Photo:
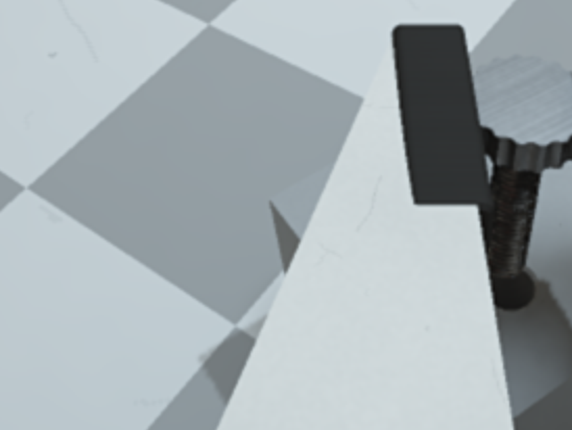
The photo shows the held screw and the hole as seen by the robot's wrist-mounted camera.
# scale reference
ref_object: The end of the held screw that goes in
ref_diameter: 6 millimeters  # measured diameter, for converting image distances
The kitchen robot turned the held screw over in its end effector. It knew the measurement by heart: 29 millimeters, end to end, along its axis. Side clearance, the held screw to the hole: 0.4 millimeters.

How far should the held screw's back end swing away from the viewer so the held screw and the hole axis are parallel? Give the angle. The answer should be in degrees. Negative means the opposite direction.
-3.3
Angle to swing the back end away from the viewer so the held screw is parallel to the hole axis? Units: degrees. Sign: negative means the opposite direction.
-3.3
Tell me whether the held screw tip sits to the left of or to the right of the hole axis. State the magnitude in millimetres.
Left, 0.9 mm
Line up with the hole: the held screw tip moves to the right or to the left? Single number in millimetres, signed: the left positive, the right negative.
-0.9
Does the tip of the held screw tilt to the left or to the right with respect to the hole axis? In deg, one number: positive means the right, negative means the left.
-5.5
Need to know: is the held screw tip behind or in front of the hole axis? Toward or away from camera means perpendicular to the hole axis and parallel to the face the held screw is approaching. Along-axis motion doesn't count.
In front
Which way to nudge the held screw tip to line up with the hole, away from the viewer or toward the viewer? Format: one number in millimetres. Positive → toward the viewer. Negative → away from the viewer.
-0.7
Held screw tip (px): (502, 259)
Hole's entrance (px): (509, 285)
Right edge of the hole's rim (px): (535, 287)
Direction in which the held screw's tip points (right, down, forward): [0.00, 0.80, 0.60]
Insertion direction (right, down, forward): [0.10, 0.77, 0.63]
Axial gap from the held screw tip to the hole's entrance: 6.8 mm
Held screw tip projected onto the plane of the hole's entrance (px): (502, 289)
